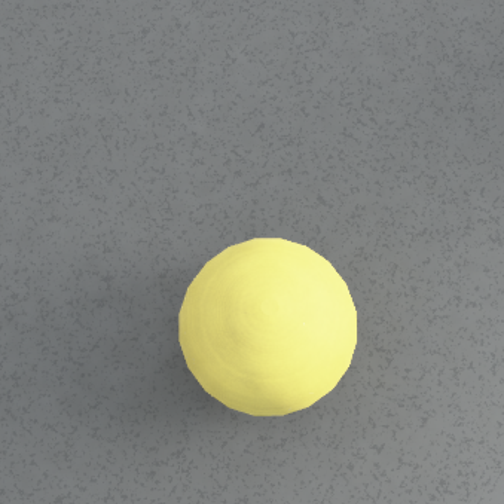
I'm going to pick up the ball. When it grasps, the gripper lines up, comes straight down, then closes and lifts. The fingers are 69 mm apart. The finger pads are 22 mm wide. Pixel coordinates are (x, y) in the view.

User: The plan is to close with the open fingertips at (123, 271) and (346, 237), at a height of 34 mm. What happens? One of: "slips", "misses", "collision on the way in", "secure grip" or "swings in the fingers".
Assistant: slips
